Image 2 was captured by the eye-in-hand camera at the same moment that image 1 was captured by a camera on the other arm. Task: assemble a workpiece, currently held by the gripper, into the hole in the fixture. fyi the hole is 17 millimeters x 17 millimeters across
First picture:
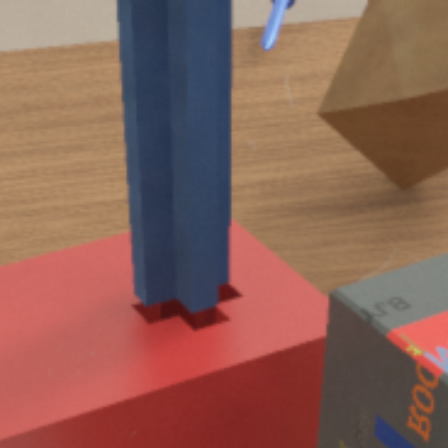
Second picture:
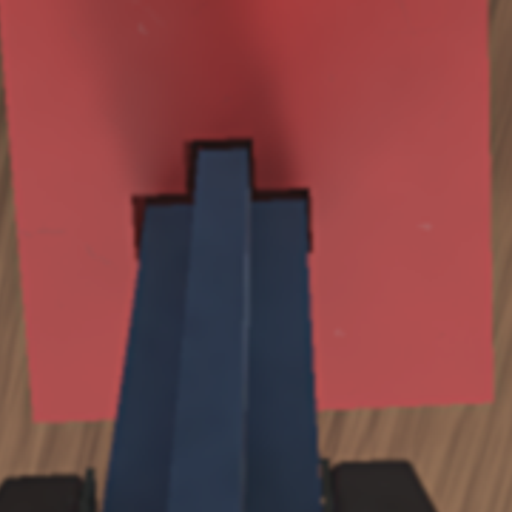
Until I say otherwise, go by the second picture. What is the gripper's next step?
It's lined up and straight, so guide it straight in.
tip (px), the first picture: (182, 287)
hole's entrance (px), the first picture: (187, 300)
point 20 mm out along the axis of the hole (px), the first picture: (184, 180)
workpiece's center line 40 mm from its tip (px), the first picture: (175, 19)
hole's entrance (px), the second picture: (222, 224)
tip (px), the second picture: (227, 225)
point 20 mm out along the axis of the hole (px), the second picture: (218, 301)
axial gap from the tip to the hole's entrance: 2 mm
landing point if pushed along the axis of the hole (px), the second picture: (227, 217)
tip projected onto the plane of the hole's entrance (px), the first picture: (182, 300)
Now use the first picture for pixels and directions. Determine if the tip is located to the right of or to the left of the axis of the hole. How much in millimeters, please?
left, 1 mm
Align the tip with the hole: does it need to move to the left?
no
